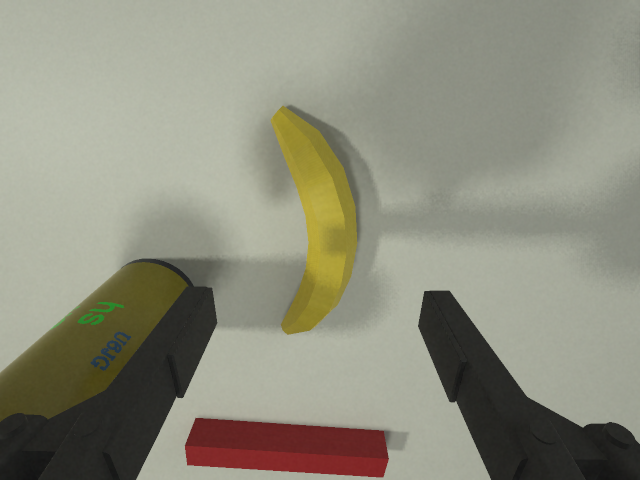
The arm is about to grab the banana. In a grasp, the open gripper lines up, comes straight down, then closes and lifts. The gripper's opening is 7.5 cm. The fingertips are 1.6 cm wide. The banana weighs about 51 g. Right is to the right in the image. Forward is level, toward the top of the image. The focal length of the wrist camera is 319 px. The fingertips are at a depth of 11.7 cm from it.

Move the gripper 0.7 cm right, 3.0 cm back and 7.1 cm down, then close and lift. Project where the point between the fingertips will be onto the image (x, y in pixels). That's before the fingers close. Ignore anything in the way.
[330, 276]

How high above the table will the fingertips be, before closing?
0.8 cm

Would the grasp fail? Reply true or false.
false
